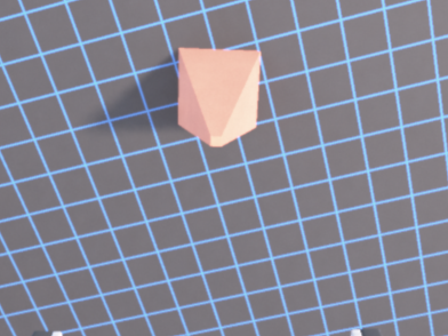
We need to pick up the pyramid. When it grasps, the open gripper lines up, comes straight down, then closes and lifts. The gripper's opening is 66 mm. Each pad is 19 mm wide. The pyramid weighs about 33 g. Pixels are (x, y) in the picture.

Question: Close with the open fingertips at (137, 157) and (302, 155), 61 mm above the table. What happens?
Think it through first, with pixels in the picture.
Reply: Way in: clear.
The fingers overlap it by 4 mm from their tips.
Width at the pads: 5 mm
Once gripped, the pads press on it about 15° from head-on.
Weight: about 33 g
Center of mass: (217, 101), 2 mm horizontally from the middle of where it's gripped
The pads can hold that.
Answer: It's held firmly, and lifts cleanly.
